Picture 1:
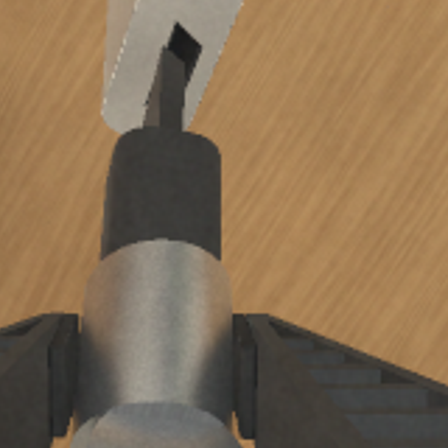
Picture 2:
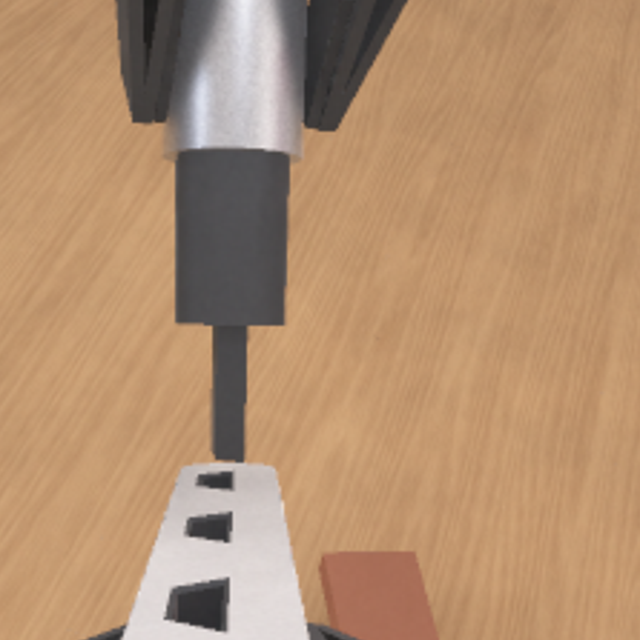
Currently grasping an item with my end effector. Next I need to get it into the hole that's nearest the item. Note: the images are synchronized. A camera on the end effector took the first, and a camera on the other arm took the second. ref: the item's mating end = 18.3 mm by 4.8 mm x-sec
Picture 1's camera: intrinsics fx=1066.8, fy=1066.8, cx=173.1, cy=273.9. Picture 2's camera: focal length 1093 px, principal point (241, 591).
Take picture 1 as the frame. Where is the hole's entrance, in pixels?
(176, 68)
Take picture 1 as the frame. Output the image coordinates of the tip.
(165, 83)
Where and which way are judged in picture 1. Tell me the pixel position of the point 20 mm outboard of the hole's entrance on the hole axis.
(176, 147)
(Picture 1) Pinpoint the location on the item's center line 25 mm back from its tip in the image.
(161, 186)
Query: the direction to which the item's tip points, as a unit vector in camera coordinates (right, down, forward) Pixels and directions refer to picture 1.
[0.02, -0.79, 0.61]
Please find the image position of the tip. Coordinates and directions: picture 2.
(226, 455)
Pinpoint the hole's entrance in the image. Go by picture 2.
(215, 480)
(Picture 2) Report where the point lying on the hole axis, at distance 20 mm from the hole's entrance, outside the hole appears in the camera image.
(214, 363)
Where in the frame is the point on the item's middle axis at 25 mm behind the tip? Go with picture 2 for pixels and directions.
(229, 306)
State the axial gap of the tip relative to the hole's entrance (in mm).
4.3
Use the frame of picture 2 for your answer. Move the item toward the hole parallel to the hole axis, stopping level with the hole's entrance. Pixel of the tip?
(226, 479)
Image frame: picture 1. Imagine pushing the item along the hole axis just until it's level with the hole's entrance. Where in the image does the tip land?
(165, 67)
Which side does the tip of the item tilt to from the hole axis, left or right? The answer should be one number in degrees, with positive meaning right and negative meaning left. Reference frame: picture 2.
-1
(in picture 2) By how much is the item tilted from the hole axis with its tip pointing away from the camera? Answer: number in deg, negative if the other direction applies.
0
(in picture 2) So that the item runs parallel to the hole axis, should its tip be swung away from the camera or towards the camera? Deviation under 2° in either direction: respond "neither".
neither
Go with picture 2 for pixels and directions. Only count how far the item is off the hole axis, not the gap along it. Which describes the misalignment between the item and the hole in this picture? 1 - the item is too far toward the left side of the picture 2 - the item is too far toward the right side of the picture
2
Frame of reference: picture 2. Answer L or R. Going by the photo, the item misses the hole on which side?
R
